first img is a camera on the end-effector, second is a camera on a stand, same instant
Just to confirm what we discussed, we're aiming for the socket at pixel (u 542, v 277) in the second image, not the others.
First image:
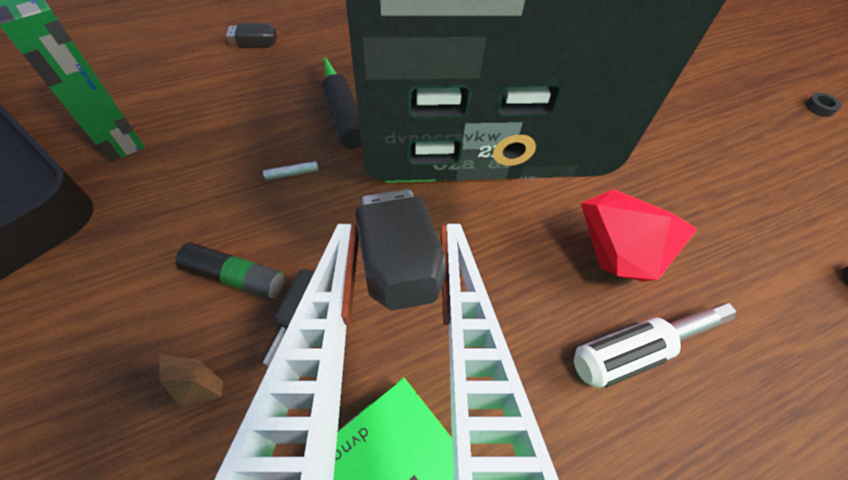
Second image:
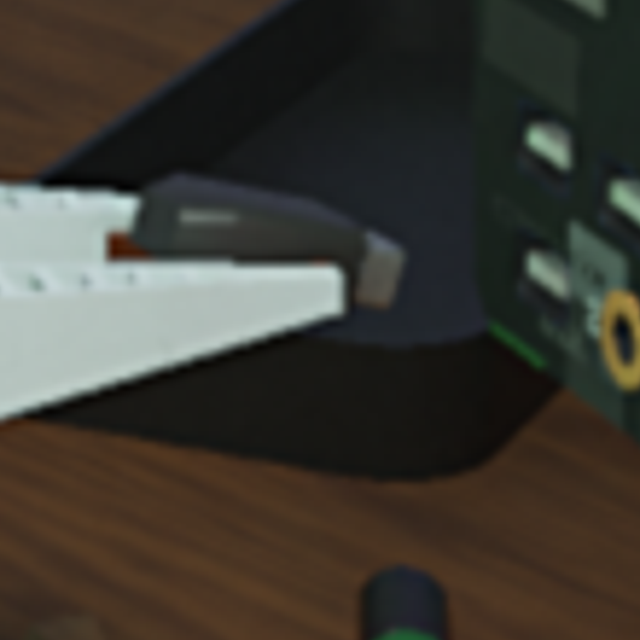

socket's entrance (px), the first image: (435, 152)
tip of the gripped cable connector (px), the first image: (387, 205)
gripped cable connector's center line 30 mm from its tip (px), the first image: (408, 284)
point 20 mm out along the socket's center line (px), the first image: (441, 209)
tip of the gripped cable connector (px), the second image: (369, 266)
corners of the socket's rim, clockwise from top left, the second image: (518, 227), (567, 263), (566, 328), (517, 290)
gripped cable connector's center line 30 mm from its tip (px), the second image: (174, 228)
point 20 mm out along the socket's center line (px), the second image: (393, 296)
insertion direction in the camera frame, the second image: [0.98, -0.10, 0.18]
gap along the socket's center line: 17.2 mm
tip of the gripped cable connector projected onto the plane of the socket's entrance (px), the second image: (494, 250)
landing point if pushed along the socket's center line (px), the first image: (385, 156)

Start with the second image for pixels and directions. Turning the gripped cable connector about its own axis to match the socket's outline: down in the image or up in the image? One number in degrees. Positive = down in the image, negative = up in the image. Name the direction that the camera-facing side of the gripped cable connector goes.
2

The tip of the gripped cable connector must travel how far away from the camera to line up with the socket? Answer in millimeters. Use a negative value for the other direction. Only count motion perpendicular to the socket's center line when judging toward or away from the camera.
-13.1

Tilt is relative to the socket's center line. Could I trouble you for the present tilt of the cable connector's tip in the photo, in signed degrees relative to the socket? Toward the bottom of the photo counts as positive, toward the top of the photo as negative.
+15°

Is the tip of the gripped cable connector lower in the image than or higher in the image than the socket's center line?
higher

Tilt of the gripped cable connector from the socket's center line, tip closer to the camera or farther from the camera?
farther

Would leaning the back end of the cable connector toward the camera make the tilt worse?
Yes

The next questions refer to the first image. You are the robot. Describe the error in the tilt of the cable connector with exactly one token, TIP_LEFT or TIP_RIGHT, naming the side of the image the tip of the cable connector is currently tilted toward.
TIP_LEFT

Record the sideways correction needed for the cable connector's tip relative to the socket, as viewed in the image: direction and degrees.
Right, 9°
